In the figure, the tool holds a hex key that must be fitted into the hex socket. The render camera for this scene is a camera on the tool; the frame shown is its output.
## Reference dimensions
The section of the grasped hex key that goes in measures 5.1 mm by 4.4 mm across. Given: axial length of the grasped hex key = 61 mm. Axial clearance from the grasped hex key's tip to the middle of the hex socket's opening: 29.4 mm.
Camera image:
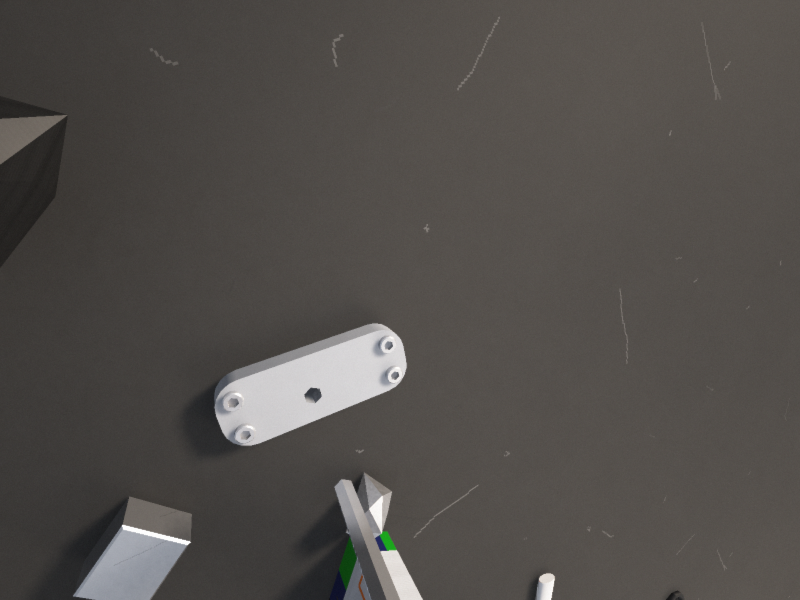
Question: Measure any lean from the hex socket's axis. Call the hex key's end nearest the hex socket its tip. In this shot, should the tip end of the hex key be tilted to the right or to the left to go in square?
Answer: It should be tilted to the left.

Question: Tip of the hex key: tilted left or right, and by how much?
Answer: Right by 2°

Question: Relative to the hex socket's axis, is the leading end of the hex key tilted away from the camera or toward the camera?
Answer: Away

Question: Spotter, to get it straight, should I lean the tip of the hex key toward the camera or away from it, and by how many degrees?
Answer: Toward the camera, 11°

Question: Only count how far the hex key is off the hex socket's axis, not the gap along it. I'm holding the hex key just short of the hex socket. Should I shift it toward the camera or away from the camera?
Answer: I should shift it toward the camera.

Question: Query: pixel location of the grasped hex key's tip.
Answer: [343, 487]

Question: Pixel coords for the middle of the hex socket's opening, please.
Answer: [313, 395]

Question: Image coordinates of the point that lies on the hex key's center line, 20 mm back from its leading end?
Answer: [361, 535]

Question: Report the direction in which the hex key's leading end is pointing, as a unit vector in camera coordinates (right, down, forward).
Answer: [-0.31, -0.08, 0.95]

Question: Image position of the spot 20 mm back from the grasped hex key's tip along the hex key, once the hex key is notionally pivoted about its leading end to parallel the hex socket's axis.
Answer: [370, 546]

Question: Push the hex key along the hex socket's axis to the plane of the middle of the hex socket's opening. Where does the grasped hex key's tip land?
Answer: [316, 428]
